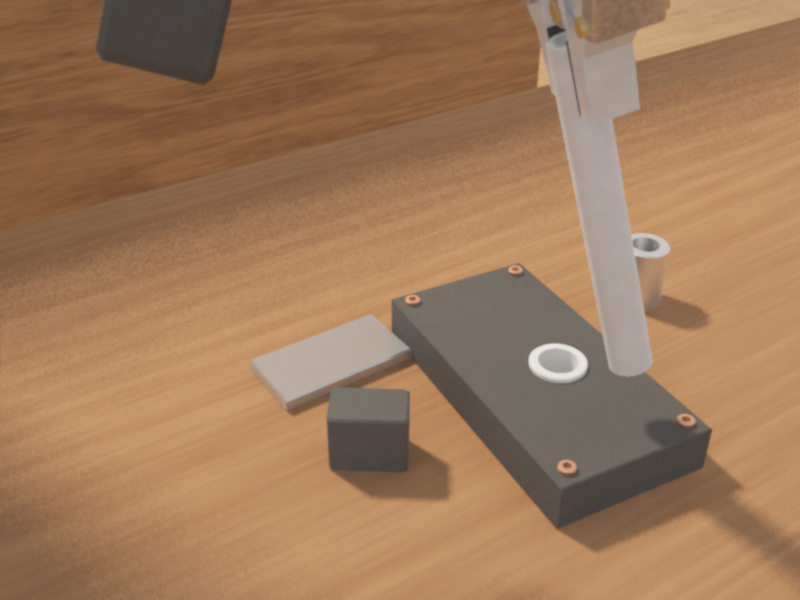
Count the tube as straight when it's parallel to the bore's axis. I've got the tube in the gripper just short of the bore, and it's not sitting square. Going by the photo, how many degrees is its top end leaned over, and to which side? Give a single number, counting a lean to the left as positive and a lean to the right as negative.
16°
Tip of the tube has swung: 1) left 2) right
2
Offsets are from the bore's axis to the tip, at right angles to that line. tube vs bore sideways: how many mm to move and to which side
21.2 mm, left
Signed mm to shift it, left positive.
21.2 mm
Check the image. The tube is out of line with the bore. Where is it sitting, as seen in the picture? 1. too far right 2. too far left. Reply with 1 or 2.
1
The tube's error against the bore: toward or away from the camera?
Toward
